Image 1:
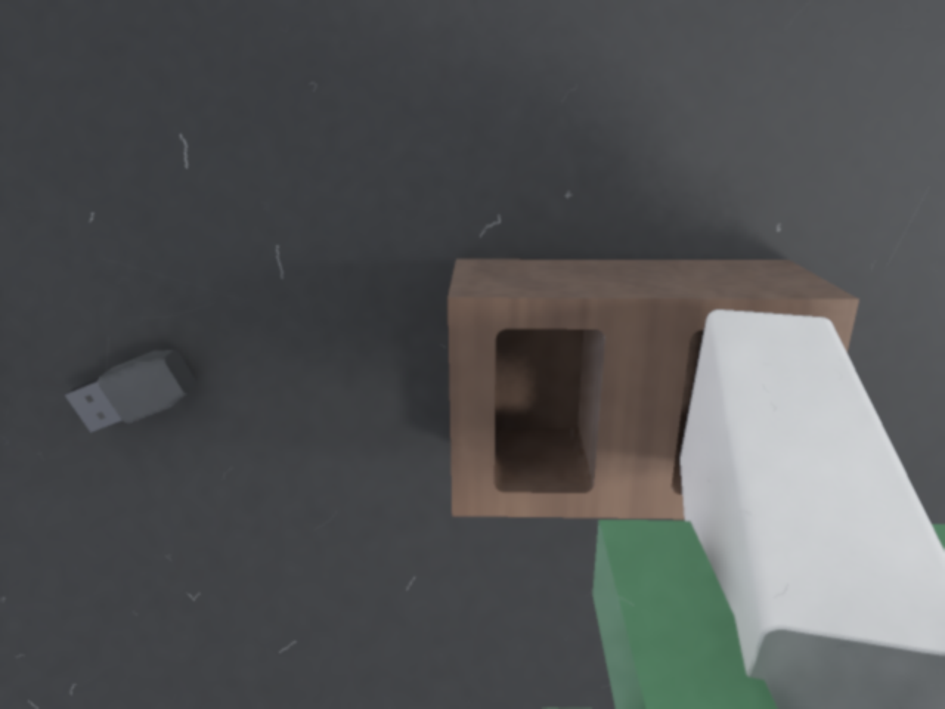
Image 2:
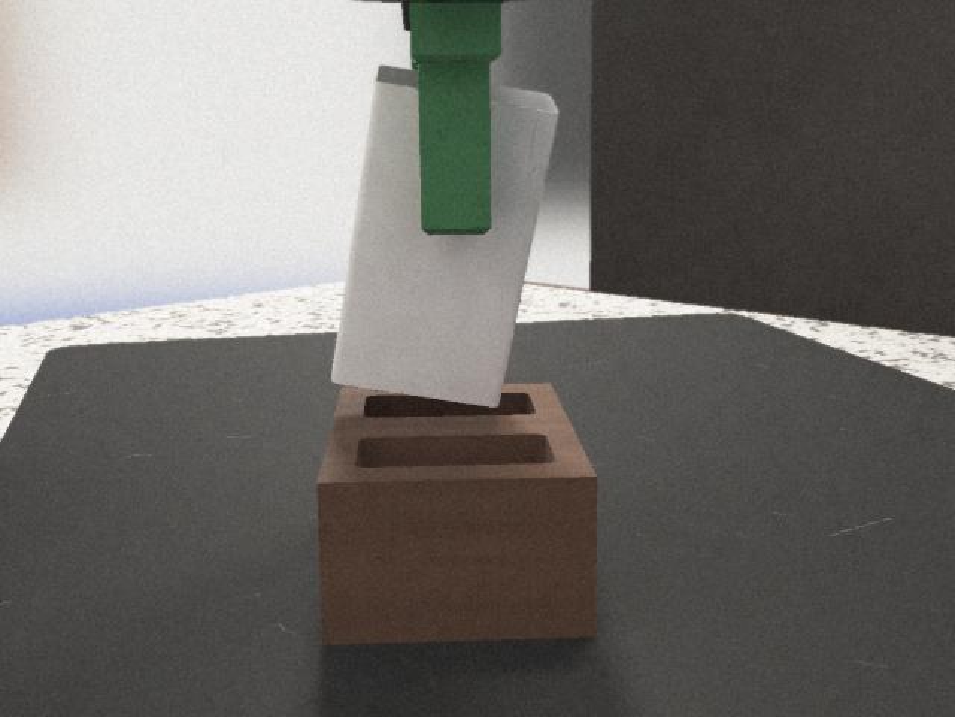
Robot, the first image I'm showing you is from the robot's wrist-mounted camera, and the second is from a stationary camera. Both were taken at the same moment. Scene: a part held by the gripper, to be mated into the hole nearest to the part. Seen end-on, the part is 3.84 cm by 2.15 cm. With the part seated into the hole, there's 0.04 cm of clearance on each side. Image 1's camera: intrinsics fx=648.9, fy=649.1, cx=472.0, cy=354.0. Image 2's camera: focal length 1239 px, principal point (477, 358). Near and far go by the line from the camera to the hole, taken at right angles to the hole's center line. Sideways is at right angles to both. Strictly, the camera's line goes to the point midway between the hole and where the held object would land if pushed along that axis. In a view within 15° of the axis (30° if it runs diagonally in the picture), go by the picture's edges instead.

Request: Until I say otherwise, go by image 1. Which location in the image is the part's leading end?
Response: (749, 398)
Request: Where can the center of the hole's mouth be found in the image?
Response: (733, 417)
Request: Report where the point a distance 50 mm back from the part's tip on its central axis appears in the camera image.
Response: (799, 613)
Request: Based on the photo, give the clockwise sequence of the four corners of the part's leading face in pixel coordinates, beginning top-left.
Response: (708, 308), (834, 318), (785, 477), (679, 465)
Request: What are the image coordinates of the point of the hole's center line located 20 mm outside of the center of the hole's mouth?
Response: (770, 467)
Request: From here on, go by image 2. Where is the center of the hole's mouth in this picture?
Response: (448, 404)
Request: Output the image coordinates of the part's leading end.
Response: (415, 377)
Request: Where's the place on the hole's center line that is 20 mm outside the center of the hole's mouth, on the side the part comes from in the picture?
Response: (447, 320)
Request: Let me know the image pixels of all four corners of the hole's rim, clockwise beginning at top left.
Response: (366, 395), (528, 392), (537, 414), (362, 418)
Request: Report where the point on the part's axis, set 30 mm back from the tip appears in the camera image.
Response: (437, 255)
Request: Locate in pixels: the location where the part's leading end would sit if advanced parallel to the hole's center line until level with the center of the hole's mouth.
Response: (416, 405)
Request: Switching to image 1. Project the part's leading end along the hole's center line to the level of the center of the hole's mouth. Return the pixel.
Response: (737, 384)
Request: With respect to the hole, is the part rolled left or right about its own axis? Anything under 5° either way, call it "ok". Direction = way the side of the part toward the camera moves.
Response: ok
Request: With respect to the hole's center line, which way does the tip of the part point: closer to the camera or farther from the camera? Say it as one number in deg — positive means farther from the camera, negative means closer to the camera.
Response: -0.6
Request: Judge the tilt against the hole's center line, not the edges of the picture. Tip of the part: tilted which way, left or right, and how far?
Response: 15.0° to the right
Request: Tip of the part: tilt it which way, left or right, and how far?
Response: 15.0° to the left
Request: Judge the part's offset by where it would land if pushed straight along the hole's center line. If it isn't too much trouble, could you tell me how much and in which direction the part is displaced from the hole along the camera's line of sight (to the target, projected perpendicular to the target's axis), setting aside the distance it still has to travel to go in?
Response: 5.8 mm toward the camera
